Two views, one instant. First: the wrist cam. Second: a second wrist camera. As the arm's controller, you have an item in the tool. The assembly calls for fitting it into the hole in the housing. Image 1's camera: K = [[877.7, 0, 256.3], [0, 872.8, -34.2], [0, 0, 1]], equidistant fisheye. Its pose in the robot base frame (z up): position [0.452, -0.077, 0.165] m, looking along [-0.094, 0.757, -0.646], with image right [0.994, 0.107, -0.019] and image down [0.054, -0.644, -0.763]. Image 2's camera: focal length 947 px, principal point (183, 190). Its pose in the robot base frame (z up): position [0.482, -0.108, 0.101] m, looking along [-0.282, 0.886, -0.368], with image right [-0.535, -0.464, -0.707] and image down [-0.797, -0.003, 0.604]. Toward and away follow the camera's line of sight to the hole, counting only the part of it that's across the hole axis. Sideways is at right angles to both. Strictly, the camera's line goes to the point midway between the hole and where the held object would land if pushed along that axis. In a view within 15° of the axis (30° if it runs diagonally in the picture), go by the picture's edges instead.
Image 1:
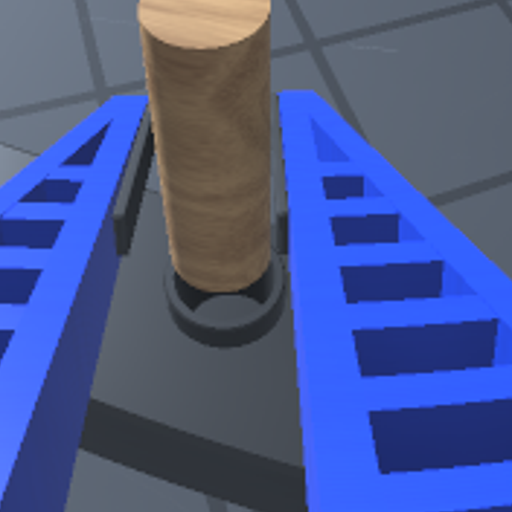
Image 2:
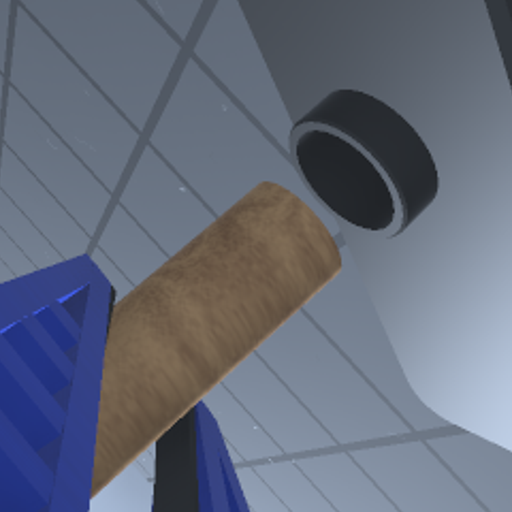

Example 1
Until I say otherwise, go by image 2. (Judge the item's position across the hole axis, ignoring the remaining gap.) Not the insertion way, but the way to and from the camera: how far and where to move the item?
1 mm farther from the camera

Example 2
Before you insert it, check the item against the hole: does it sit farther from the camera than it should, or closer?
Closer

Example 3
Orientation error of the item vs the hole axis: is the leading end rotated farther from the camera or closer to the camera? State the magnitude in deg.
4 degrees closer

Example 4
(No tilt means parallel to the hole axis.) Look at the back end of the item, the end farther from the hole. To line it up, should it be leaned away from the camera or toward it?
Toward it
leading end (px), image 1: (221, 251)
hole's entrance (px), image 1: (224, 276)
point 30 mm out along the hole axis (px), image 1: (213, 168)
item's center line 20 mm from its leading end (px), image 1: (214, 166)
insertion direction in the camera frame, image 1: [0.02, 0.76, 0.65]
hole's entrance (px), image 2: (343, 181)
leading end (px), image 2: (297, 228)
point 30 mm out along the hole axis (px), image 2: (183, 331)
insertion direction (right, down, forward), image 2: [0.71, -0.60, 0.37]
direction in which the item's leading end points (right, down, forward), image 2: [0.74, -0.60, 0.30]
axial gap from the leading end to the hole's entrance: 10 mm
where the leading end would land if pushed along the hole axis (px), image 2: (349, 180)
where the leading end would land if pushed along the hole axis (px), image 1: (224, 283)
